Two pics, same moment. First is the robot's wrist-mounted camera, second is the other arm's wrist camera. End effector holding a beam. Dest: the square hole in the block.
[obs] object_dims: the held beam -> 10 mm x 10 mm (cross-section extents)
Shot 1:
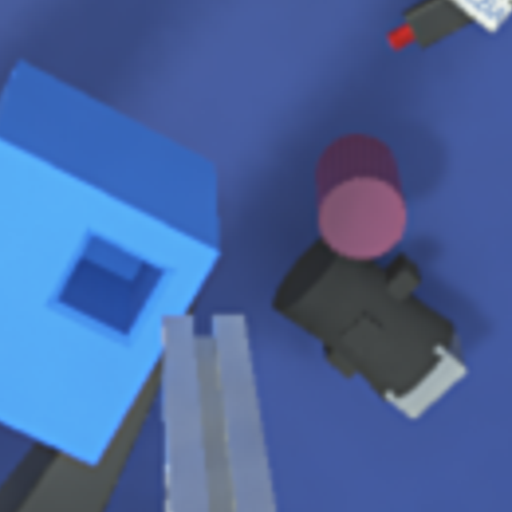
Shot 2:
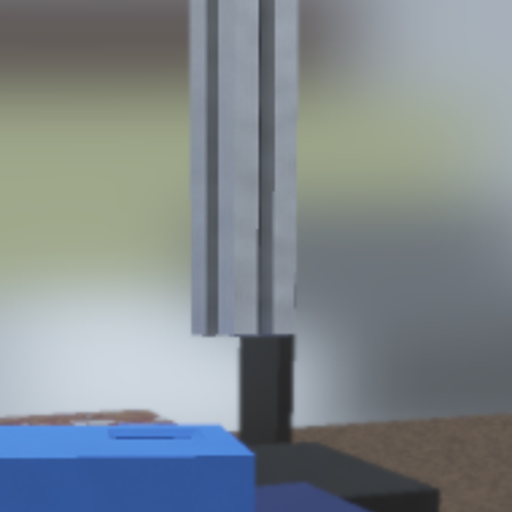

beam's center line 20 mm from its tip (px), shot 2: [243, 182]
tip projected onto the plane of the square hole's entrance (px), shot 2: [241, 430]

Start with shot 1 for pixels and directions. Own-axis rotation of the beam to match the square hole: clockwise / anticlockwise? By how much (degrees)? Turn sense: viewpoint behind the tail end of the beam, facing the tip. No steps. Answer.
clockwise, 29.0°

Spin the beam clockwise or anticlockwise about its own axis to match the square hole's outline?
clockwise
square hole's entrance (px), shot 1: [110, 288]
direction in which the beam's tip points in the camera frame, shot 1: [-0.07, -0.43, 0.90]
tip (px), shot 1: [202, 353]

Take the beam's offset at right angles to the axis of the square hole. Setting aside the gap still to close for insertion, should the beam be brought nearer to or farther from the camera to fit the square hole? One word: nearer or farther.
nearer

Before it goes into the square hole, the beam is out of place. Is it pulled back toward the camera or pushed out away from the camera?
Pushed out
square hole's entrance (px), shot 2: [155, 433]
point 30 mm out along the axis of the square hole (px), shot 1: [100, 389]
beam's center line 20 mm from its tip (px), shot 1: [209, 417]
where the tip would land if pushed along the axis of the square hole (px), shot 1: [202, 312]
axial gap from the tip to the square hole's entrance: 12.8 mm
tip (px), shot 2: [242, 335]
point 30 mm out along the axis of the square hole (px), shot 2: [154, 201]
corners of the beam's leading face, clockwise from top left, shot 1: [161, 315], [243, 314], [242, 389], [163, 390]

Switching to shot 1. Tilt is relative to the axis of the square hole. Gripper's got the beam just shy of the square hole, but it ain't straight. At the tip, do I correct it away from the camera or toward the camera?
Toward

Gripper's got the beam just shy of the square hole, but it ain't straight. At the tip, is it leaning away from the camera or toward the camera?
Away
